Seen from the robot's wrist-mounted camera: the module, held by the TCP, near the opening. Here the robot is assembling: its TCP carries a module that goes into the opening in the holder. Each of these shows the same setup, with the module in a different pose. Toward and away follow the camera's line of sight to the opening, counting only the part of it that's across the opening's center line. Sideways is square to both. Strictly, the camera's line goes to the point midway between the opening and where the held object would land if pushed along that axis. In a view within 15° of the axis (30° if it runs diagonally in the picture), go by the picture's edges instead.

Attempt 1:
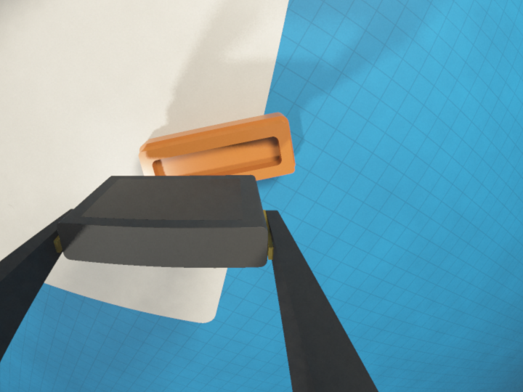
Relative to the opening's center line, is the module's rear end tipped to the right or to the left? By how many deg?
1 degree left
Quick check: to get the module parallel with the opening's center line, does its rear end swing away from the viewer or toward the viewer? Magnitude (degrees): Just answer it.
2 degrees away
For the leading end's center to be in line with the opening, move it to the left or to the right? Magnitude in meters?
0.0128 m right
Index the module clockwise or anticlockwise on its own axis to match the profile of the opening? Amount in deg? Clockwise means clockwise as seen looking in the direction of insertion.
11 degrees anticlockwise
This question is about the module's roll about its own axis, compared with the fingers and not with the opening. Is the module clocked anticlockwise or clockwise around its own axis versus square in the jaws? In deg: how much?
0 degrees
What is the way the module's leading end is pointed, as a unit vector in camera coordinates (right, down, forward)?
[-0.01, -0.23, 0.97]
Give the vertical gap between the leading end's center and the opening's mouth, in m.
0.0290

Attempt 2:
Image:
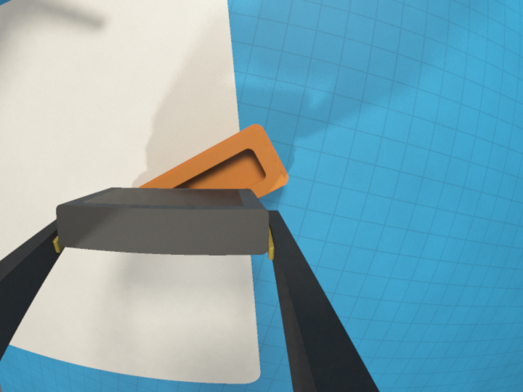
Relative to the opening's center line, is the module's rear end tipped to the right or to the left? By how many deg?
8 degrees right
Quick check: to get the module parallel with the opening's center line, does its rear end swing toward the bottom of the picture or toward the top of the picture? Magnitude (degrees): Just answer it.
5 degrees down
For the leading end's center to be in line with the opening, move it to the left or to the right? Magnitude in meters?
0.0055 m right
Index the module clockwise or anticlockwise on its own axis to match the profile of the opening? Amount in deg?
28 degrees anticlockwise
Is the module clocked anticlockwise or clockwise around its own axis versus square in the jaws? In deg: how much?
1 degree clockwise
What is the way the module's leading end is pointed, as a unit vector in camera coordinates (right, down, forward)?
[-0.04, 0.00, 1.00]
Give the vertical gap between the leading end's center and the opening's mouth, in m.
0.0054

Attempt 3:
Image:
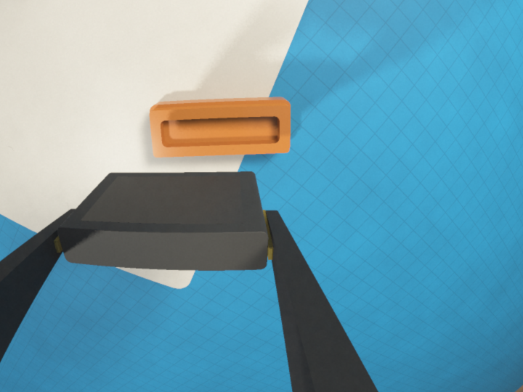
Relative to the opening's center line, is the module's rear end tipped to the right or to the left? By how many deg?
0 degrees
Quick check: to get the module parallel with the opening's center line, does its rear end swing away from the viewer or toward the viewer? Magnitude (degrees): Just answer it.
0 degrees
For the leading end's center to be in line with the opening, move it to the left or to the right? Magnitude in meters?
0.0119 m right
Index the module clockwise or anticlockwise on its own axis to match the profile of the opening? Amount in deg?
1 degree anticlockwise
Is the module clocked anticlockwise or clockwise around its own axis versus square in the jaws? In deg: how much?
0 degrees
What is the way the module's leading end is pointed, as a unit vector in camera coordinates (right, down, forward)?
[-0.02, -0.29, 0.96]
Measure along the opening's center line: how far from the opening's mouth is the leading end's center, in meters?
Hard to tell when looking along the axis: probably 0.0370 to 0.0560 m. A side view would help.

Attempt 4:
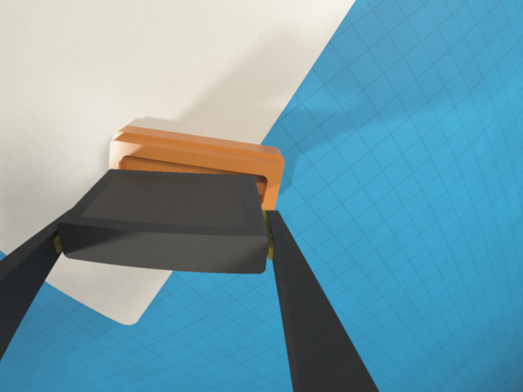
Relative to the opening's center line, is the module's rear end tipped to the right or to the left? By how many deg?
0 degrees
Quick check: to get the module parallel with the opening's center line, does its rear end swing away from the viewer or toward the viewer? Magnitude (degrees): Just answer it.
0 degrees
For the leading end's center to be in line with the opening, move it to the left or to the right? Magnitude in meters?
0.0045 m right
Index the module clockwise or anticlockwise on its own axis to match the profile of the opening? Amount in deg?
6 degrees clockwise
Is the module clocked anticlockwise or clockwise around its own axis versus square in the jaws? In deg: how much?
3 degrees clockwise
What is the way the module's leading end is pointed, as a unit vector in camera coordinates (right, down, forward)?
[-0.02, -0.29, 0.96]
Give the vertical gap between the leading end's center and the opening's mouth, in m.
0.0066

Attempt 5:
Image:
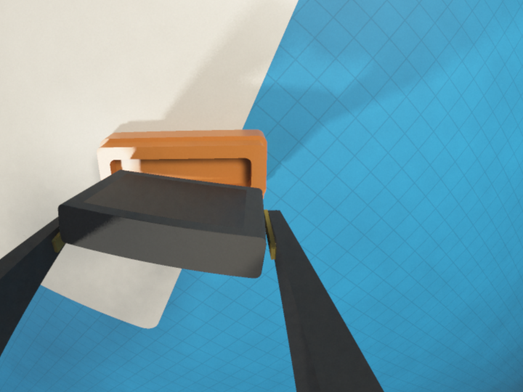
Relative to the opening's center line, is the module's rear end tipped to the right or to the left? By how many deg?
7 degrees left
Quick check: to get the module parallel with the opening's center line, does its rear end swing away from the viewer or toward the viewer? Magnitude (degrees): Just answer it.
5 degrees away
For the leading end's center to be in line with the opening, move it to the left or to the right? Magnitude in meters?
0.0059 m left
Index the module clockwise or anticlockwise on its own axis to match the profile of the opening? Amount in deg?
7 degrees anticlockwise
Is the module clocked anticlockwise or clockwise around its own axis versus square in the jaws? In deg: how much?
7 degrees clockwise
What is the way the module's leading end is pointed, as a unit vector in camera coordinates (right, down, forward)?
[0.06, -0.17, 0.98]
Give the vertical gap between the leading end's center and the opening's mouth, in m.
0.0110

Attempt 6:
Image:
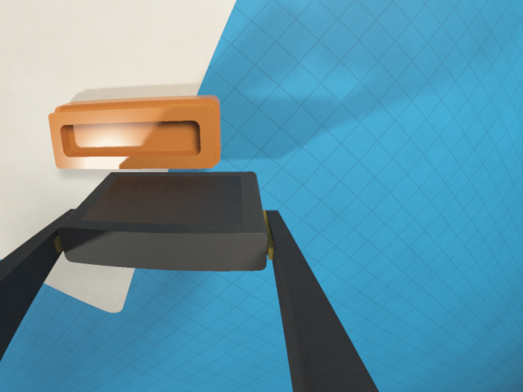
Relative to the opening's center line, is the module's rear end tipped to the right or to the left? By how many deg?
0 degrees
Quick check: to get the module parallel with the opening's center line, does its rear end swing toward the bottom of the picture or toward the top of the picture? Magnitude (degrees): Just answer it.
0 degrees
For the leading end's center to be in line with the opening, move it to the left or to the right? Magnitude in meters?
0.0247 m left
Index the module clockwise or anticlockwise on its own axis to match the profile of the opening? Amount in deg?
0 degrees
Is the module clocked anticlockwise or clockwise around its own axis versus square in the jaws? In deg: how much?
0 degrees
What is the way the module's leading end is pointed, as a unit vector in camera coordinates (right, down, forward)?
[0.00, -0.30, 0.96]
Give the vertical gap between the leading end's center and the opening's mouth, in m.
0.0062

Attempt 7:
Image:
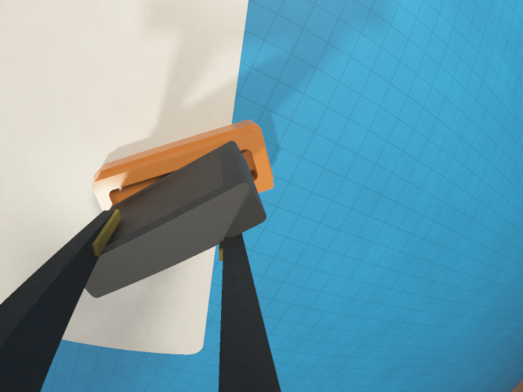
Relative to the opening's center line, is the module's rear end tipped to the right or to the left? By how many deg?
3 degrees left
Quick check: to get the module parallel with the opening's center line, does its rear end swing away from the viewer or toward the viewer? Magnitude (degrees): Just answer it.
2 degrees toward
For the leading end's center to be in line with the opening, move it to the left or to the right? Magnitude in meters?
0.0029 m right
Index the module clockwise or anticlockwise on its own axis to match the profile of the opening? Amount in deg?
13 degrees clockwise
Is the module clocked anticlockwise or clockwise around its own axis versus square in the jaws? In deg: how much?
28 degrees anticlockwise
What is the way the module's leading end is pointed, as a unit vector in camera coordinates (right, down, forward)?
[-0.07, -0.26, 0.96]
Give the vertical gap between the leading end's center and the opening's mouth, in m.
0.0022
